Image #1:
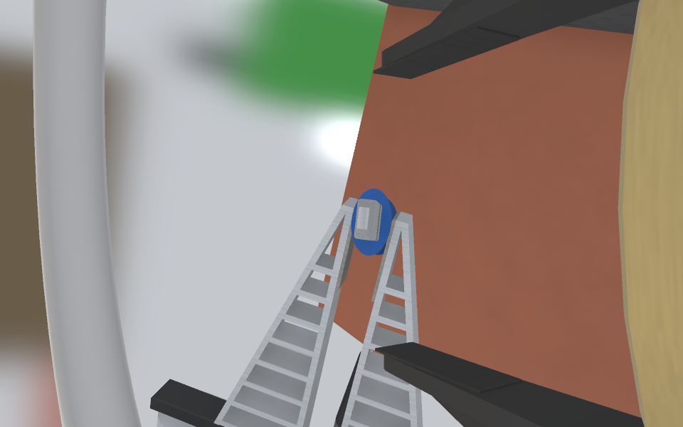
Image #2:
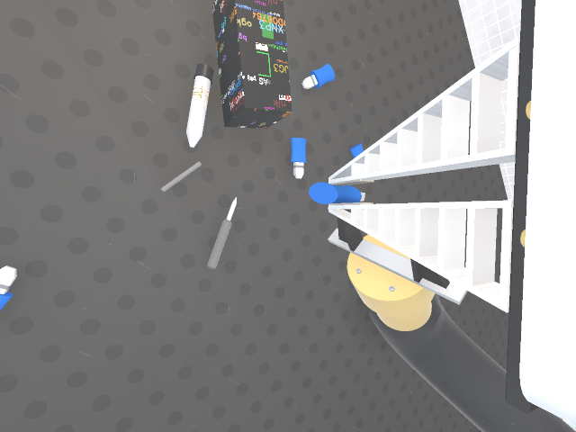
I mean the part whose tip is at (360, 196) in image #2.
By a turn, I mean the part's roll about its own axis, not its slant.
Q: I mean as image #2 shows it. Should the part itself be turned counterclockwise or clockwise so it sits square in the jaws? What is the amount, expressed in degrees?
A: Counterclockwise, 10°

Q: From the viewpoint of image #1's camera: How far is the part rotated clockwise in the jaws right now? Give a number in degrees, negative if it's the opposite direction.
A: -10

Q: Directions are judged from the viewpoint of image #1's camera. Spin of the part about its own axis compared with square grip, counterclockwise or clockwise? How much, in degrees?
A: Counterclockwise, 10°

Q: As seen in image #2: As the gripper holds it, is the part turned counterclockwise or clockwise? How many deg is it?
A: Clockwise, 10°
